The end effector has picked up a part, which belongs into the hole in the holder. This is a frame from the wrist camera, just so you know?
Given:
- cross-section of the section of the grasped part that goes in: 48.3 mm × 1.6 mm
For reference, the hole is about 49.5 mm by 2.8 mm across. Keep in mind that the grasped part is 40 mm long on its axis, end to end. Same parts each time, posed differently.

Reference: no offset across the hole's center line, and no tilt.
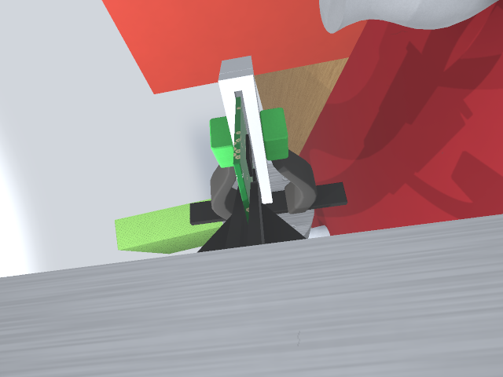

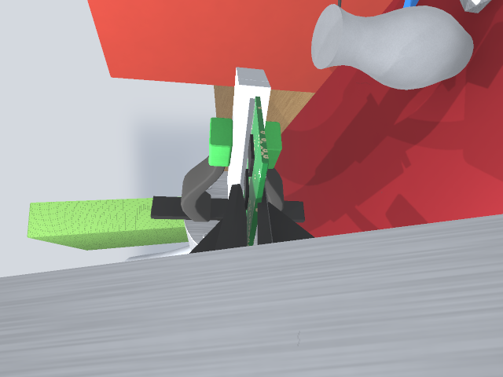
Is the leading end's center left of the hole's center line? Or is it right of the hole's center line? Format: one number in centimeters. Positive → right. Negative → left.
0.11
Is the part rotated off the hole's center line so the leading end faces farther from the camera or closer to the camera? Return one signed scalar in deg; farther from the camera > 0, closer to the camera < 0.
-1
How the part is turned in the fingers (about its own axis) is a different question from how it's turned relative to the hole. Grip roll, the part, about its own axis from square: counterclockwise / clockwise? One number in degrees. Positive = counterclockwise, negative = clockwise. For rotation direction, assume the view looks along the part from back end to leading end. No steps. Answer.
-16
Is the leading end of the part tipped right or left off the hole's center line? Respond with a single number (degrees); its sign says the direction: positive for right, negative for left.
3
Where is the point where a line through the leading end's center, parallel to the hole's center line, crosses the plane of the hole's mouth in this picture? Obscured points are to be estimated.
x=247, y=144

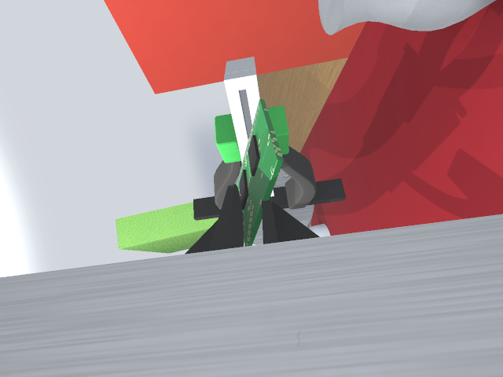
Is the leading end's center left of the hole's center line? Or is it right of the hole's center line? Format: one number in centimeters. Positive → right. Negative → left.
-0.31
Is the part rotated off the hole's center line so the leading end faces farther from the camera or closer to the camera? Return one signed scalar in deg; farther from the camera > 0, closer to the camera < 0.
2
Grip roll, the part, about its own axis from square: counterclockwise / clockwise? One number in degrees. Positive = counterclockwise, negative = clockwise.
-23
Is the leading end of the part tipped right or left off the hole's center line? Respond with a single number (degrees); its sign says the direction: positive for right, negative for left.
-3
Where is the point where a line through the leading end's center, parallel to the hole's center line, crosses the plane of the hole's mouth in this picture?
x=245, y=144

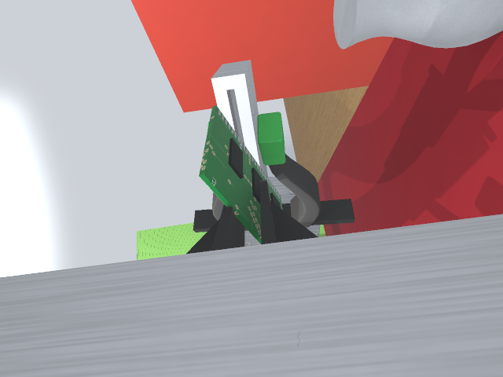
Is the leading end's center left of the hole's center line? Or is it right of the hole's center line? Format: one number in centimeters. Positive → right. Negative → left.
0.34
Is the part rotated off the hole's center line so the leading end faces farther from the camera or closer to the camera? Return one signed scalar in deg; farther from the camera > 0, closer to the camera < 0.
-3
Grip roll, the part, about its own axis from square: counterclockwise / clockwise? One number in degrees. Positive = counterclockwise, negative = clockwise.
21
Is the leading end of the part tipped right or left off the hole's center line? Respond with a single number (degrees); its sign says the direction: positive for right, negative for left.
-7
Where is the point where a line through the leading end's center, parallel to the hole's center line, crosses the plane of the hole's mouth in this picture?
x=251, y=152
